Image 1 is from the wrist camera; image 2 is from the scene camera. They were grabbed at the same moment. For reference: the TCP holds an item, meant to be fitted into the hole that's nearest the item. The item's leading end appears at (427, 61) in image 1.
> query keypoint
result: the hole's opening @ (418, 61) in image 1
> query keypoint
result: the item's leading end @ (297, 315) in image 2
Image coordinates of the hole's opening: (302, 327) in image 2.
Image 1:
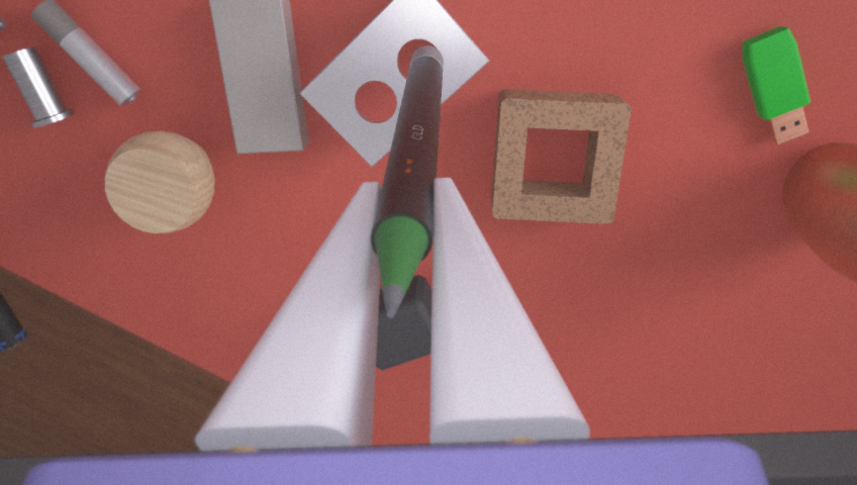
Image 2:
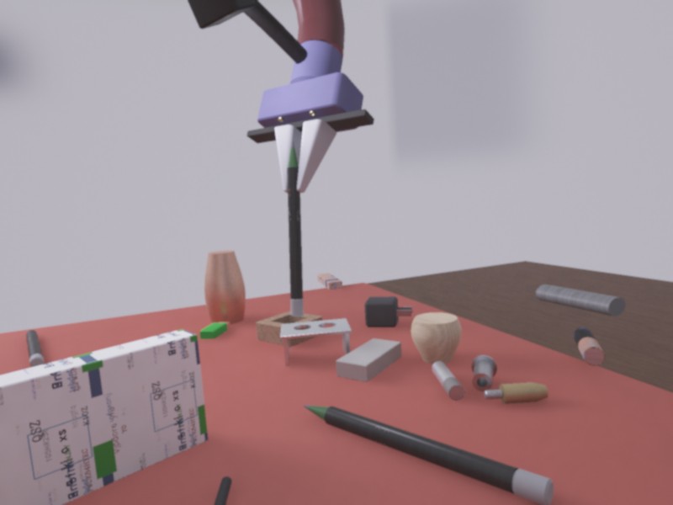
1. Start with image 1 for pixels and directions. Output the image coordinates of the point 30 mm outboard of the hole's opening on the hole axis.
(413, 77)

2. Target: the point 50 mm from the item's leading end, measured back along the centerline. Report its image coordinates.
(420, 107)

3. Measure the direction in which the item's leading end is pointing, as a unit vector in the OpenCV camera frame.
[0.03, -0.48, 0.88]

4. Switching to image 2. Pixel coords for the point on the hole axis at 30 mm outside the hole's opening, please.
(299, 292)

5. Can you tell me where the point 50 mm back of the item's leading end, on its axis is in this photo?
(295, 257)

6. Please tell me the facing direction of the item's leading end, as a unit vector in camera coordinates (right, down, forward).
[0.02, 1.00, 0.05]

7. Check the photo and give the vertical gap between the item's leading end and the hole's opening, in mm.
10 mm

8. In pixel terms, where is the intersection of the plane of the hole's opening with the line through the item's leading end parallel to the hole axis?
(298, 327)

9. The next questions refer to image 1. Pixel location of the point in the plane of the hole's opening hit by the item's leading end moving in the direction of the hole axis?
(428, 56)

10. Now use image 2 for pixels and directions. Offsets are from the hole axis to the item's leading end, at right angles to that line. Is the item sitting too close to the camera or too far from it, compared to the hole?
Too far

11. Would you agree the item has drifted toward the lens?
No

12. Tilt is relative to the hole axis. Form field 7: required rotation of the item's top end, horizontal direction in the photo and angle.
Left, 3°

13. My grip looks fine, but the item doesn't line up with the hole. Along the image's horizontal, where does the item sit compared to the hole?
To the left of it.

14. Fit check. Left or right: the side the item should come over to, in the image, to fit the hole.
Right

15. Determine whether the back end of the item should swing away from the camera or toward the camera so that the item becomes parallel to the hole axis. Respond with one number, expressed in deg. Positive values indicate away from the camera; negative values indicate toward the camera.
-4

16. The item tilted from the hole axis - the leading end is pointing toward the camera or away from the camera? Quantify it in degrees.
Toward, 4°

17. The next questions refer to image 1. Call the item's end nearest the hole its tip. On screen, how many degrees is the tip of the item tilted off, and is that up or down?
5°, up

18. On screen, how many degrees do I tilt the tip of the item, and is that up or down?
5°, down
